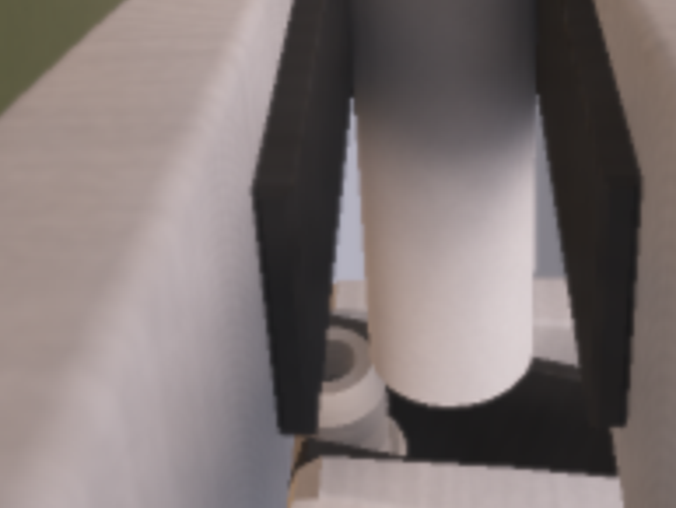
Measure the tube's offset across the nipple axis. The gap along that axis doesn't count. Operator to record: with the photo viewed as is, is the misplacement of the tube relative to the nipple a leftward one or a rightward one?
Rightward

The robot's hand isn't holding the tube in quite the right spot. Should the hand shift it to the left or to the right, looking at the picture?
It should shift it to the left.

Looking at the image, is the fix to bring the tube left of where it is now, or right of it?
The fix is to bring it left.

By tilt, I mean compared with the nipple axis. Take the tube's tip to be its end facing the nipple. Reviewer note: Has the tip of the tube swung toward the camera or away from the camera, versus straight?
The tip has swung 3° toward the camera.

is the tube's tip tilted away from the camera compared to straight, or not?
no
